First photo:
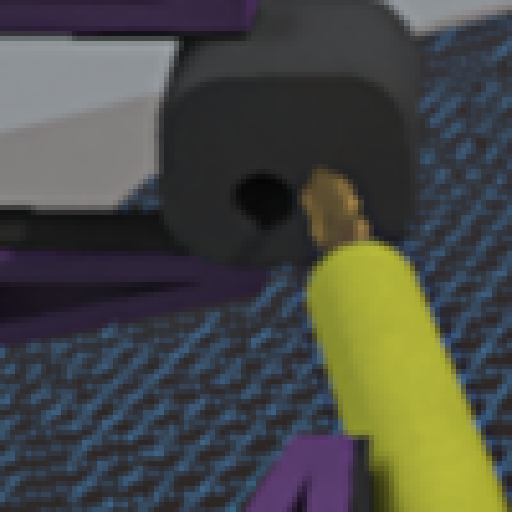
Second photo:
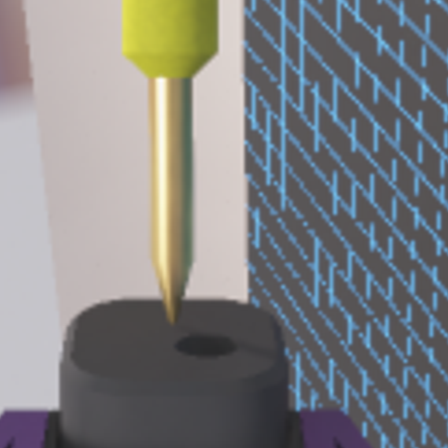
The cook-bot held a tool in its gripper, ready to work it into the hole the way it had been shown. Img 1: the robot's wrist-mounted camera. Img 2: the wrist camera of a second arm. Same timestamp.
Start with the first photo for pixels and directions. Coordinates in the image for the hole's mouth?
[263, 201]
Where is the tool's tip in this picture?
[318, 170]
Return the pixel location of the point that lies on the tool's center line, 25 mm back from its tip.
[365, 304]
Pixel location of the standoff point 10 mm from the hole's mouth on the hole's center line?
[255, 254]
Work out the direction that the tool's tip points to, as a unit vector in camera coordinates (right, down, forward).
[-0.15, -0.38, 0.91]
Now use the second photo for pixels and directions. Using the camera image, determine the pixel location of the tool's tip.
[173, 323]
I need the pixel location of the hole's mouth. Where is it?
[206, 345]
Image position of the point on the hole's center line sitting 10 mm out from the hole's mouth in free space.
[207, 231]
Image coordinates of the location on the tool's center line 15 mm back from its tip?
[171, 150]
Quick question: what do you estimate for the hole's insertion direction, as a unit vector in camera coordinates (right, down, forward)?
[0.00, 0.95, 0.30]
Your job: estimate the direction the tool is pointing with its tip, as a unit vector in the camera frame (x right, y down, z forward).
[0.01, 0.99, 0.12]
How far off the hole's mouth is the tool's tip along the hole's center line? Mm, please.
0 mm
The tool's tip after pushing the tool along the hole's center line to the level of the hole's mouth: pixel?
[173, 325]
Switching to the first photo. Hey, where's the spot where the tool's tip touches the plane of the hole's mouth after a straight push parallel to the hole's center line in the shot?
[318, 169]
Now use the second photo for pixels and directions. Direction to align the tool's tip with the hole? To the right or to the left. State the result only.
Right
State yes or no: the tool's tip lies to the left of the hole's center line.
Yes
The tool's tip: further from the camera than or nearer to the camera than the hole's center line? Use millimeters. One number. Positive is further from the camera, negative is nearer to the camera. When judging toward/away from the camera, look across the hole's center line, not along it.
5
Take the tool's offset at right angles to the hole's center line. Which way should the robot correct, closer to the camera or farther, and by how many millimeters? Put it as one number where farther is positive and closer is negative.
-5 mm
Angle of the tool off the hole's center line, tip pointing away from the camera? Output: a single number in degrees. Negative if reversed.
-10
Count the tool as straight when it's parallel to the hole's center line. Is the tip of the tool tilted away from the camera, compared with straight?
No
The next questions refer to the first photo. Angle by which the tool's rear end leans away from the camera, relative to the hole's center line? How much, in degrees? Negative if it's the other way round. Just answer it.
-2
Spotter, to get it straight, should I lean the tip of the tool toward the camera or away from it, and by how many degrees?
Toward the camera, 2°
